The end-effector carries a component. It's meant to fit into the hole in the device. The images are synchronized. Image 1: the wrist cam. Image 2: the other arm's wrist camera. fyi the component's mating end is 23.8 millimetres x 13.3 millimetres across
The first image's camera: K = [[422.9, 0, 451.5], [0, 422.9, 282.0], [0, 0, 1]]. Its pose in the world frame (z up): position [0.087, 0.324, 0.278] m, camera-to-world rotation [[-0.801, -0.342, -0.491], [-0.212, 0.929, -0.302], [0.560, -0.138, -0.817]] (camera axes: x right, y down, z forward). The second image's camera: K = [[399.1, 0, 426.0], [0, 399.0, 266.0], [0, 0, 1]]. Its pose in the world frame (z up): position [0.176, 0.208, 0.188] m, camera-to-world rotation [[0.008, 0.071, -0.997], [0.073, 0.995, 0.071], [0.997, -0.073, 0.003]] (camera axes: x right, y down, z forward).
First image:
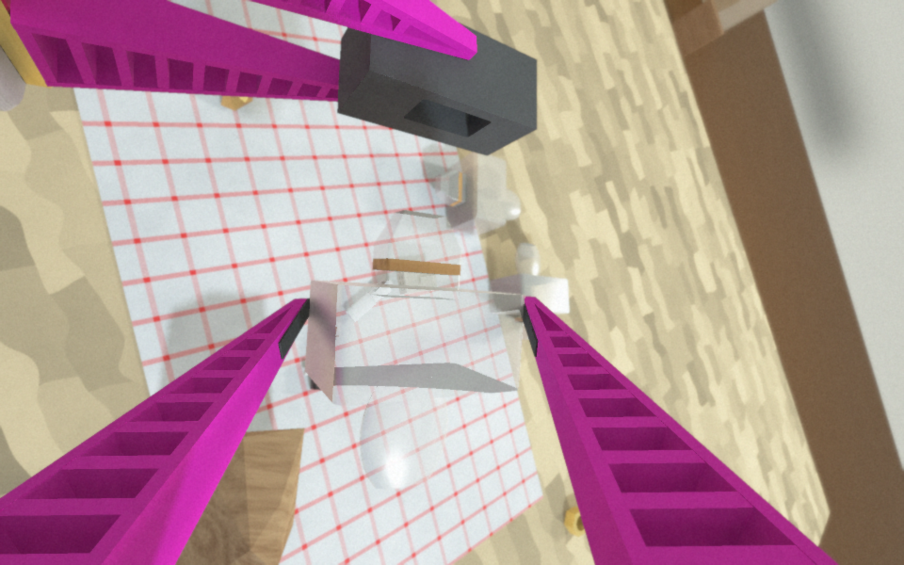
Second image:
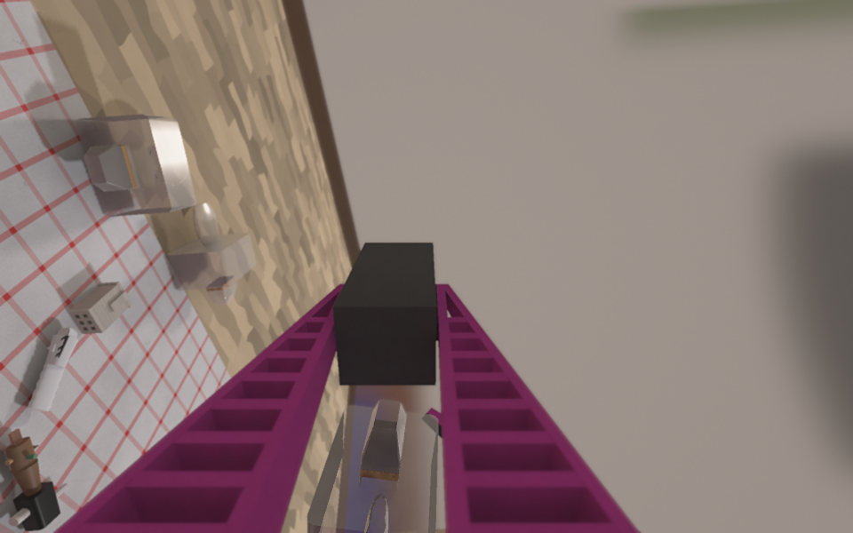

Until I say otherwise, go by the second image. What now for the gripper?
Swing the component's back end 6° right, pivoting on its tip. Twist it 3° clockwise, as seen from its back end. Shift the component 5.9 mm right and 5.1 mm to the far side. Then slide it straight in.

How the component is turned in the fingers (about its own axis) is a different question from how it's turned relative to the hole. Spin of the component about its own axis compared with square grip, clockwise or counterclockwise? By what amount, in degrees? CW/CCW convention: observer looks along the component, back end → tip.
Clockwise, 29°

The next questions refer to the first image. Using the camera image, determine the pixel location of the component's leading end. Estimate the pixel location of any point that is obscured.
(420, 214)

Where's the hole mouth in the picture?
(447, 119)

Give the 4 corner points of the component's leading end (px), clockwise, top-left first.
(393, 212), (404, 209), (446, 216), (435, 218)

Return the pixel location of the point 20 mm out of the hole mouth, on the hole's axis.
(446, 183)

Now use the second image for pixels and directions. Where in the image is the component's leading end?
(387, 413)

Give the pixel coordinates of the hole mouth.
(402, 331)

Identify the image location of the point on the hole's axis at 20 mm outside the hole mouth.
(403, 381)

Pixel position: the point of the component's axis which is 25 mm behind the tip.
(382, 466)

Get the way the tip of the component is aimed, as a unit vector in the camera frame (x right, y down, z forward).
[0.11, -0.93, -0.36]

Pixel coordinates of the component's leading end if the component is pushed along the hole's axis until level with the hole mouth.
(384, 340)

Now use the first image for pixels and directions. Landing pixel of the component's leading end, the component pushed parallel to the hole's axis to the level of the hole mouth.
(422, 121)

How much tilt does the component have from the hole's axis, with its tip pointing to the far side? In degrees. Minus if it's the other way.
-6

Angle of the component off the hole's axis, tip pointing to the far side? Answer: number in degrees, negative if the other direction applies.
-6
